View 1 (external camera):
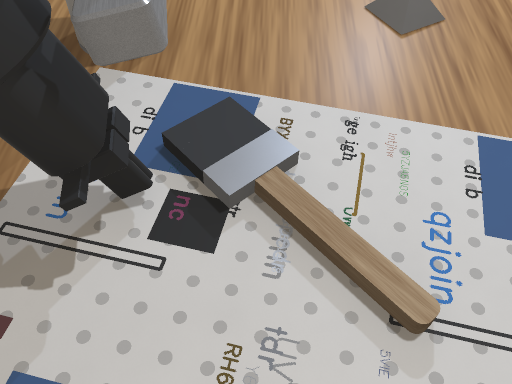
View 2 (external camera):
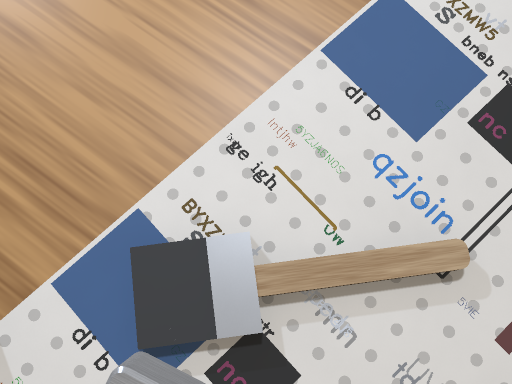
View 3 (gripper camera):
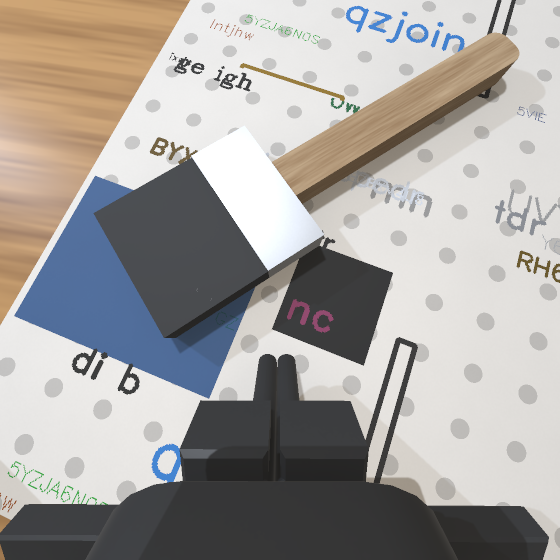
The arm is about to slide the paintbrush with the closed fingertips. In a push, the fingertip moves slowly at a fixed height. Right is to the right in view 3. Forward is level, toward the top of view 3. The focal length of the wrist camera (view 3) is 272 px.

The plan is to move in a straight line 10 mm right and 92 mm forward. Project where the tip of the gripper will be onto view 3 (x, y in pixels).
(301, 157)

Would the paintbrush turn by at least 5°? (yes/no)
no

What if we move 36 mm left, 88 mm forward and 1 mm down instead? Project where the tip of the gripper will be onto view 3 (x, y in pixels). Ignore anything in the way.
(194, 166)
